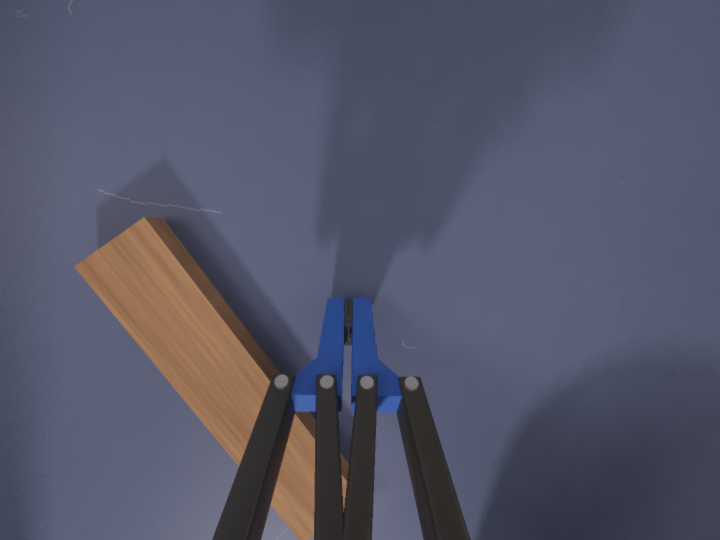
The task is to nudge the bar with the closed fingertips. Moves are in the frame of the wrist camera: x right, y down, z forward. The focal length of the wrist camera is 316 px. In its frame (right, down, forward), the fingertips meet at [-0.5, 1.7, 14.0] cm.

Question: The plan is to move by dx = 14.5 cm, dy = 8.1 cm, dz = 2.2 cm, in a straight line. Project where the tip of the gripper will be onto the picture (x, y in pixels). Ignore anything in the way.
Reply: [631, 461]

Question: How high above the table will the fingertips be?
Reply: -0.1 cm

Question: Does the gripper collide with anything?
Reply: Yes

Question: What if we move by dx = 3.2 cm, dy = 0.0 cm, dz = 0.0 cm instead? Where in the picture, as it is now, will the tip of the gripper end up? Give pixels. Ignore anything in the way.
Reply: [420, 308]

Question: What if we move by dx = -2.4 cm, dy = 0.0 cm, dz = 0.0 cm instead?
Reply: [295, 308]
